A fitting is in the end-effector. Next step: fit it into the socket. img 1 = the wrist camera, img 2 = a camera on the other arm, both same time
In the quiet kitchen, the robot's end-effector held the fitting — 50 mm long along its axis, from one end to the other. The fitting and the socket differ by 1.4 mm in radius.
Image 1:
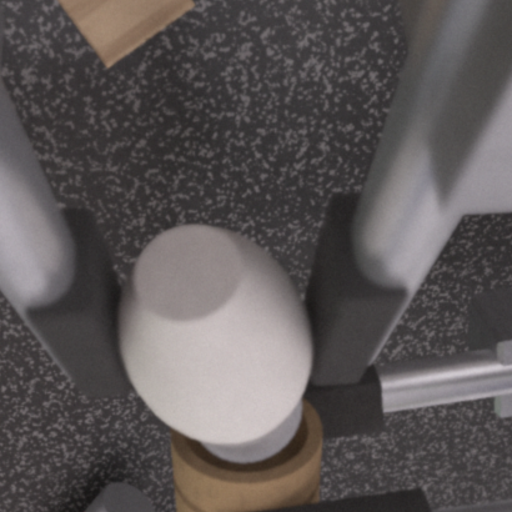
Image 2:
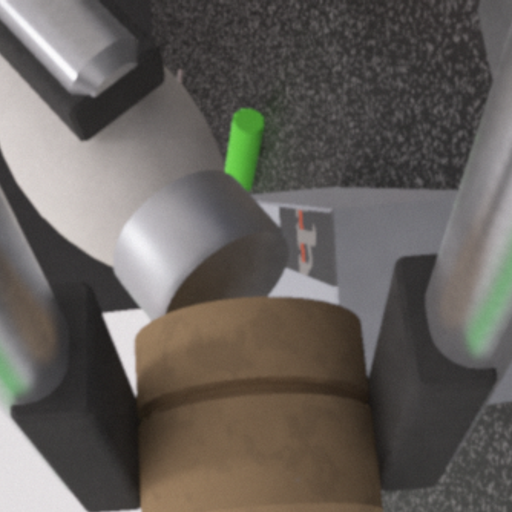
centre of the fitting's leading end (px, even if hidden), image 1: [245, 407]
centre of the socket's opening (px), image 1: [245, 427]
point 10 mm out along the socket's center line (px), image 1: [245, 383]
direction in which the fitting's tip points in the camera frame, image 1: [0.18, 0.45, 0.88]
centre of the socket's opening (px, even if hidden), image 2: [247, 337]
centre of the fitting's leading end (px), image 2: [227, 290]
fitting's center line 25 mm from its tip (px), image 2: [121, 162]
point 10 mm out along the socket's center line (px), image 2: [241, 260]
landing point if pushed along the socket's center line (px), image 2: [231, 338]
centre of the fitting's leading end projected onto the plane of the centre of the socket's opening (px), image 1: [245, 434]
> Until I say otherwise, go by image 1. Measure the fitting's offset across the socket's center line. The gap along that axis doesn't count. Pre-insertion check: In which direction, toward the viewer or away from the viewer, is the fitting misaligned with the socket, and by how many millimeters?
Toward the viewer, 2.0 mm
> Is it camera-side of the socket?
Yes.
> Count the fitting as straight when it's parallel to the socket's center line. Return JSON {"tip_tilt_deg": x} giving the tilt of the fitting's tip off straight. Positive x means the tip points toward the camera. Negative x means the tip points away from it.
{"tip_tilt_deg": -32}
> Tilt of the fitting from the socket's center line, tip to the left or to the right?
right
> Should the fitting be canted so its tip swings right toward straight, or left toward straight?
Left
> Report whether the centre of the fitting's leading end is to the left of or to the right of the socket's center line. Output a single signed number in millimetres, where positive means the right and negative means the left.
0.0
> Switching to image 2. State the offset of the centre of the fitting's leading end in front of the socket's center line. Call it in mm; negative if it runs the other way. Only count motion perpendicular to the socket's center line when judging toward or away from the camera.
-0.1
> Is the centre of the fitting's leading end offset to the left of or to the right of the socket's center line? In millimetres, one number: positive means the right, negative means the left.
-2.0
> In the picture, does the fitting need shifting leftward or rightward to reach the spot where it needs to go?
It needs shifting rightward.
